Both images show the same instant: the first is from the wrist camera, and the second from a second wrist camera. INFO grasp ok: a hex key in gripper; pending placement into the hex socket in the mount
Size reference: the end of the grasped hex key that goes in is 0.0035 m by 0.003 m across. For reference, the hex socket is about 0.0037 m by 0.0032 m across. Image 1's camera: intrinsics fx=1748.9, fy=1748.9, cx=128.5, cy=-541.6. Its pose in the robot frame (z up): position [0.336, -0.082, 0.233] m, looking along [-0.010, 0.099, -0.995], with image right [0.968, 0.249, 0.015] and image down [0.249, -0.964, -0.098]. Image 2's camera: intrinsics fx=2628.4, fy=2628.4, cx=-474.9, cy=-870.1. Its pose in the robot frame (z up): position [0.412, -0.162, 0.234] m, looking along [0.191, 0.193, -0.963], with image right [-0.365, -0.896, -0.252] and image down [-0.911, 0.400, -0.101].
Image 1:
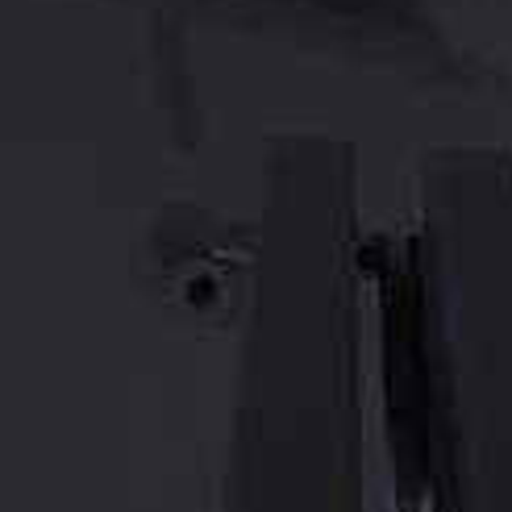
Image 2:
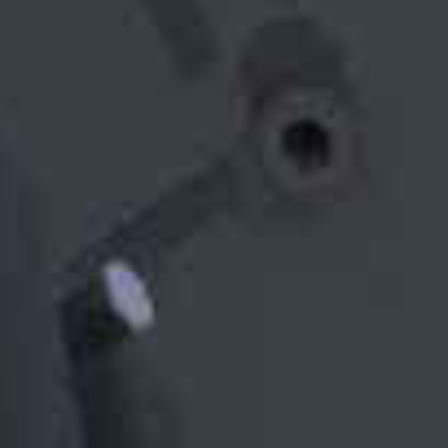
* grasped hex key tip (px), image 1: [218, 239]
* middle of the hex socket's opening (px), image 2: [306, 144]

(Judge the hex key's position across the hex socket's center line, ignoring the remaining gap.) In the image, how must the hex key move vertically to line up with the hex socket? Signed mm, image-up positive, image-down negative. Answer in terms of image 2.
+2.4 mm

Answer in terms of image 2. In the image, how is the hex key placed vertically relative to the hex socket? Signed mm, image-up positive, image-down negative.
-2.4 mm
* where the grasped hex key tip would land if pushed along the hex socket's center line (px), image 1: [217, 232]
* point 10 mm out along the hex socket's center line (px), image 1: [208, 330]
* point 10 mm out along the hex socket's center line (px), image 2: [311, 186]
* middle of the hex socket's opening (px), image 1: [202, 292]
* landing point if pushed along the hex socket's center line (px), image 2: [218, 174]

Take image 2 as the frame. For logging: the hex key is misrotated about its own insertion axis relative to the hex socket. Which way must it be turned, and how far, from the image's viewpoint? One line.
clockwise 12 degrees
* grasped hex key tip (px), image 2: [218, 184]

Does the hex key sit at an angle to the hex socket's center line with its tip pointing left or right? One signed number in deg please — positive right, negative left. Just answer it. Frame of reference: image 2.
20
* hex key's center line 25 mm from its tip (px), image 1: [288, 246]
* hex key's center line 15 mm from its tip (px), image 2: [135, 243]
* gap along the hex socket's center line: 2.2 mm

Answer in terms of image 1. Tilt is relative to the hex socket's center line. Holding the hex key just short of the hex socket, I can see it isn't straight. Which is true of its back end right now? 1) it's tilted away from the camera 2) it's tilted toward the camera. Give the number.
2

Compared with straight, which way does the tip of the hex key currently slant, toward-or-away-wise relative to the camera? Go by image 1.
Away from the camera

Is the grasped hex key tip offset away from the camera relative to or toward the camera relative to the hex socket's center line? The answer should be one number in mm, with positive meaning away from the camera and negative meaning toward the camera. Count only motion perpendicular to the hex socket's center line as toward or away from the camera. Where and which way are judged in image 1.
-5.9

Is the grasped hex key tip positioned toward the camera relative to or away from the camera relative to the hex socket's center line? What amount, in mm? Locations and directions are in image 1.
5.9 mm toward

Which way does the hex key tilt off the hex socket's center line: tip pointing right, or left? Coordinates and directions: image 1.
left
